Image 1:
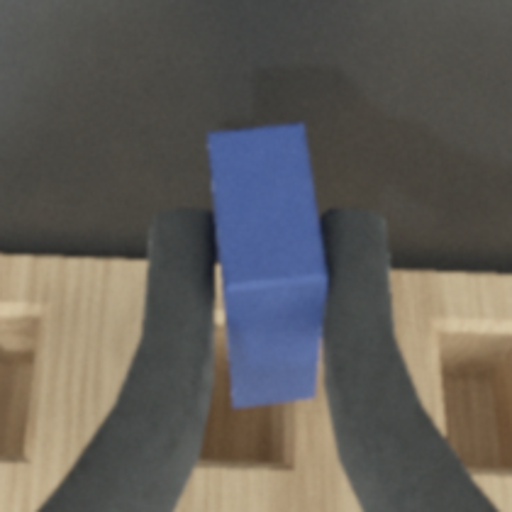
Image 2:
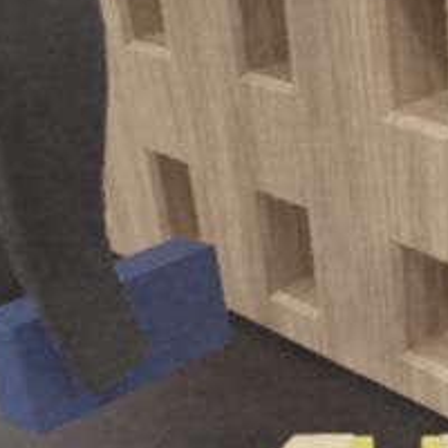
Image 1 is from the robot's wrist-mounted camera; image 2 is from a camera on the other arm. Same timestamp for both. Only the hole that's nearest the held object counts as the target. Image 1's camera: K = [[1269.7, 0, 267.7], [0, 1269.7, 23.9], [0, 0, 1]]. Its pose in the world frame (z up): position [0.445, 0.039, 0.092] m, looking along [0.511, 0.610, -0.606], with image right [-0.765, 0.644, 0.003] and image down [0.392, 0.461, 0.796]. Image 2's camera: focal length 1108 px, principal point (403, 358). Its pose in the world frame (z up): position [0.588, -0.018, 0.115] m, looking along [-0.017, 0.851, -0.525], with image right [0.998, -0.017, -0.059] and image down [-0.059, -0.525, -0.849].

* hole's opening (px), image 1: (240, 386)
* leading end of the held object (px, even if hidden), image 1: (265, 335)
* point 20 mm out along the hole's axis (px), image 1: (251, 330)
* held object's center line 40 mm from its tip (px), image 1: (265, 209)
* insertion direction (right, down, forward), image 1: [-0.09, 0.60, 0.79]
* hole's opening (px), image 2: (287, 255)
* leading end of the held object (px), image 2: (206, 288)
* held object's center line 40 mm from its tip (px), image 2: (16, 372)
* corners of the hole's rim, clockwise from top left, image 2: (258, 196), (303, 213), (314, 313), (272, 293)
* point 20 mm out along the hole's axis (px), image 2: (203, 294)
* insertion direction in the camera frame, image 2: [0.70, -0.41, 0.58]
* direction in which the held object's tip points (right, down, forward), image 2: [0.63, -0.38, 0.68]
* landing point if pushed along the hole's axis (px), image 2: (280, 254)
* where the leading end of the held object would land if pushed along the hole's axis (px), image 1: (254, 385)

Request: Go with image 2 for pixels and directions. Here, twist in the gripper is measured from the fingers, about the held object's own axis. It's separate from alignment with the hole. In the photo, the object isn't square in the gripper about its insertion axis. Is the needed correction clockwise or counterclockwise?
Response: Clockwise

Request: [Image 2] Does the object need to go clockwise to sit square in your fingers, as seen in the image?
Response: Yes

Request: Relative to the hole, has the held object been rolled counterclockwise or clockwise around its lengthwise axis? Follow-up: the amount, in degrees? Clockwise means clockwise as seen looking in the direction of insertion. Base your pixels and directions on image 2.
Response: counterclockwise, 7°

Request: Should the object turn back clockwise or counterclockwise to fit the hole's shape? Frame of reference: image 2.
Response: clockwise

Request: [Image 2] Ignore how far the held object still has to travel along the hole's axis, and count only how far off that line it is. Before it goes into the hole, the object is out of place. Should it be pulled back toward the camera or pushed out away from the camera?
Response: Pulled back

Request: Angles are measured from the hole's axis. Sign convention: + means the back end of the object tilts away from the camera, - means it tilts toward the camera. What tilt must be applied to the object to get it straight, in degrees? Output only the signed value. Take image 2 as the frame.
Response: +7
